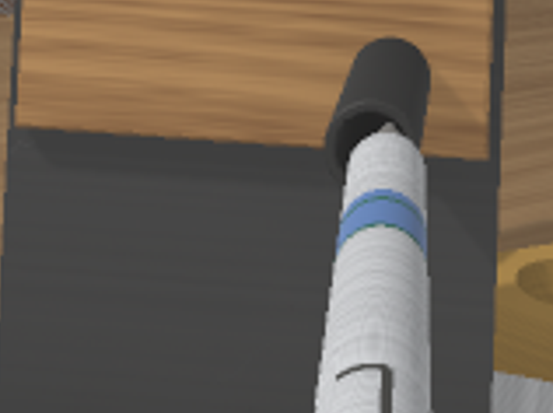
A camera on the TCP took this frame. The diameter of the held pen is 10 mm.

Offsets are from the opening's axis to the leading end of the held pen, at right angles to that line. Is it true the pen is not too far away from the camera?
Yes
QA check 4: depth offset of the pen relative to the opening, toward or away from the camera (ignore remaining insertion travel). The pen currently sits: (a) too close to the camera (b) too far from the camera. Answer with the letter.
a
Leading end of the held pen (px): (389,125)
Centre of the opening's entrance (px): (371,150)
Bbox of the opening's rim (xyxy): [335, 113, 407, 187]
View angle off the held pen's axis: 18 deg
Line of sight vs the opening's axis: 20 deg
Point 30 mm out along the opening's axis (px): (348,236)
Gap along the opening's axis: 1.4 mm
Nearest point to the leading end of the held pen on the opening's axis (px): (370,153)
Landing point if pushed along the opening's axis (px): (389,122)
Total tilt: 3 deg
